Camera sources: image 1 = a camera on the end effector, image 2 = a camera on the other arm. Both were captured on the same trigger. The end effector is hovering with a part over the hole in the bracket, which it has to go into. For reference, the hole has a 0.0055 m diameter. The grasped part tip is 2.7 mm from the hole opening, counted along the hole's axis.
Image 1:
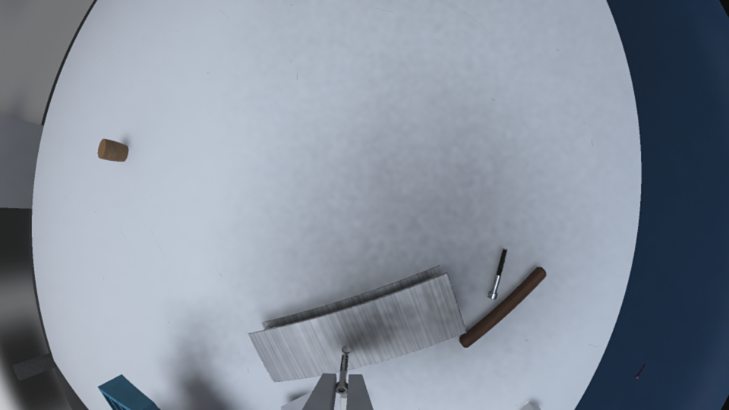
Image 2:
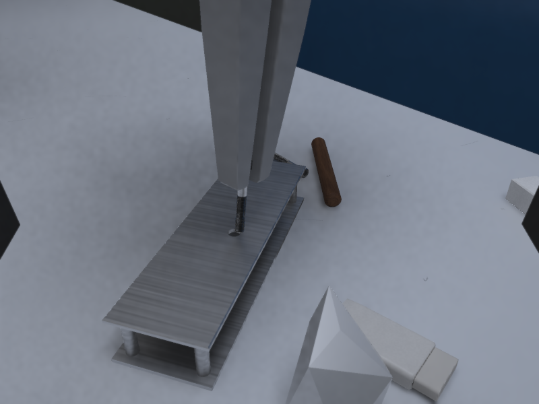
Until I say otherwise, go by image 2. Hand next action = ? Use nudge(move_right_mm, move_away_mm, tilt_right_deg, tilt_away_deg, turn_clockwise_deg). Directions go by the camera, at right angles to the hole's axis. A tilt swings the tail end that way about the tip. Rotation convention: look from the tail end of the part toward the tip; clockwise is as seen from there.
nudge(-2.2, 2.5, -5, -5, 0)
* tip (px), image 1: (345,356)
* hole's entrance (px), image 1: (346,349)
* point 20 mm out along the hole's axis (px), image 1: (339,367)
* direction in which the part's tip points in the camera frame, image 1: [0.00, 0.03, 1.00]
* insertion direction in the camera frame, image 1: [0.13, 0.03, 0.99]
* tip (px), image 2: (239,230)
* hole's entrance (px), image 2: (234,232)
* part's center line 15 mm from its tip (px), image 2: (241,199)
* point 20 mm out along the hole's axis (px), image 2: (232,192)
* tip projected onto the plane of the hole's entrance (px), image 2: (239,236)
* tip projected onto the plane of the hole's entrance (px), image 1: (345,354)
